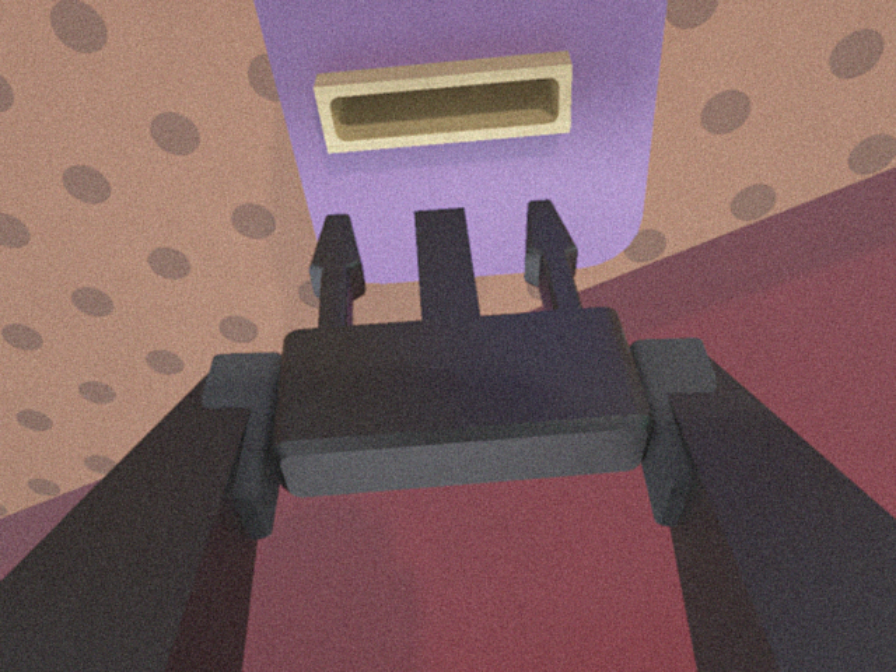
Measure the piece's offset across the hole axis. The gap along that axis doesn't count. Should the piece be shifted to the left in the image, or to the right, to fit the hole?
It should be shifted to the right.
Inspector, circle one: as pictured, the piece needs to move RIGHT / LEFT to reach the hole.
Right
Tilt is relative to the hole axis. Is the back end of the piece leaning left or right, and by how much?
Right, 3°
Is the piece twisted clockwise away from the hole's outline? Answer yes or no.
Yes
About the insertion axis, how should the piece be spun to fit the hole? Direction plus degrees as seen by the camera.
CCW 3°
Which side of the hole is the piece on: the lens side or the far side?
the far side
